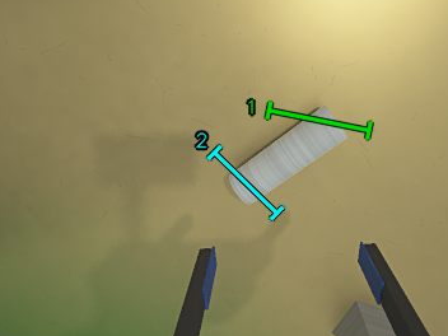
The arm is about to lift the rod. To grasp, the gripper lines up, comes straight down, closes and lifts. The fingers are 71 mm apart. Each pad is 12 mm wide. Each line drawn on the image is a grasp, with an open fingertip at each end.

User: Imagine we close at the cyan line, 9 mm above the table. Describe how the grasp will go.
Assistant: It's held firmly, and lifts cleanly.
